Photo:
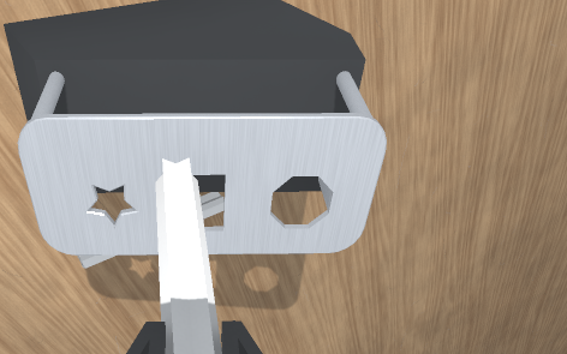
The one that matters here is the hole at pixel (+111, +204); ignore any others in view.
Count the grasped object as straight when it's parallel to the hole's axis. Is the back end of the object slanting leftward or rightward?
It slants rightward.
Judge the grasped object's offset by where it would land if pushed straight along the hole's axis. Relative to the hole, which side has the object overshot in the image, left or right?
Right
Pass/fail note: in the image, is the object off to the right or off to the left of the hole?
Off to the right
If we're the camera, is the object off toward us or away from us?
toward us
